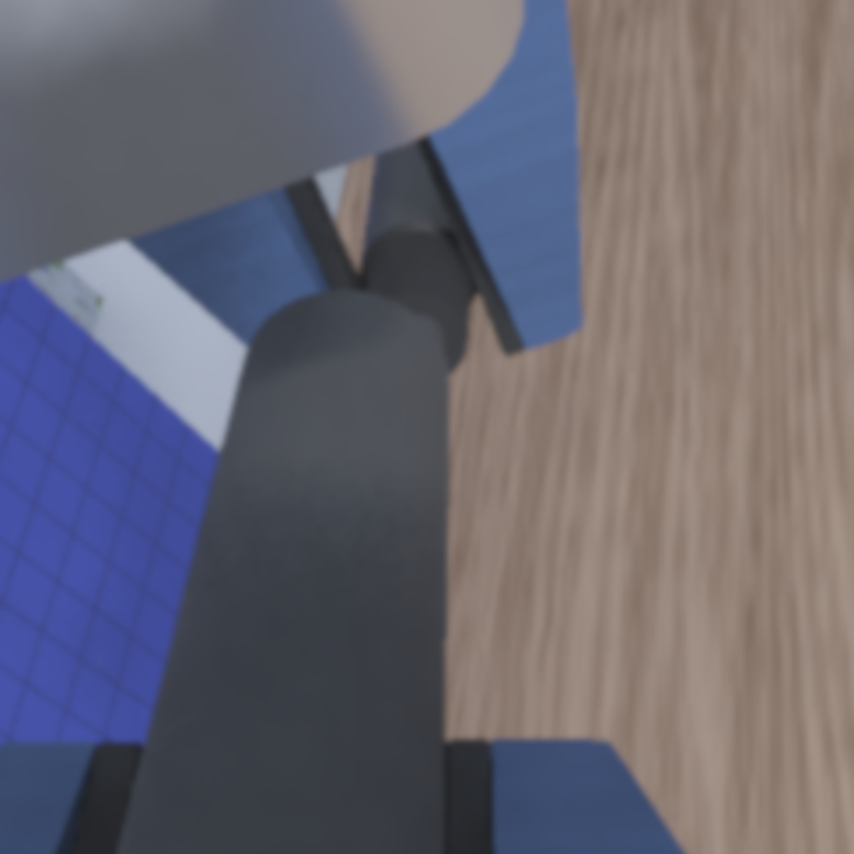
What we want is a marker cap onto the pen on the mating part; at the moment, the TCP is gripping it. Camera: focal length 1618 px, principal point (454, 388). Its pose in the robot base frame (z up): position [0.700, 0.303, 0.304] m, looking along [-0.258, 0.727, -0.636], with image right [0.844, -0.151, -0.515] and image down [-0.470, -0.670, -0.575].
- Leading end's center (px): (346, 382)
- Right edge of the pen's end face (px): (431, 387)
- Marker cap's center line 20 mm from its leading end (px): (323, 556)
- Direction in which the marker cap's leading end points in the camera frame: [0.00, -0.48, 0.88]
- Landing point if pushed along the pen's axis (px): (362, 258)
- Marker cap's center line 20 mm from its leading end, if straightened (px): (322, 555)

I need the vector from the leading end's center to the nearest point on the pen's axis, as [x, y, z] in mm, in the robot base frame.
[-2.7, -3.3, -10.8]

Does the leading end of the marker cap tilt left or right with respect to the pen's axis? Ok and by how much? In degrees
0 degrees

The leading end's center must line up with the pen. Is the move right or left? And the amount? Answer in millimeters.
4.8 mm right

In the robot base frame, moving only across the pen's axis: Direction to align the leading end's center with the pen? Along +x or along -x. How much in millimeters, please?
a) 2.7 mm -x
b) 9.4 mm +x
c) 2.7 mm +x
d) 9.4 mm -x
a

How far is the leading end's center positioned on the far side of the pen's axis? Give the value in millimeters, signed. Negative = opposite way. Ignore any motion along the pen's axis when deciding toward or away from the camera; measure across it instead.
-10.5

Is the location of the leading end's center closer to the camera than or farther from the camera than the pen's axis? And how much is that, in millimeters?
10.5 mm closer

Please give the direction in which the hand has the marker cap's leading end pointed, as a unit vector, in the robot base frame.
[0.00, 0.96, -0.29]

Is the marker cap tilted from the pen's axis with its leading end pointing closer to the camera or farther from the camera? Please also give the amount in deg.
0 degrees
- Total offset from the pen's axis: 11.6 mm
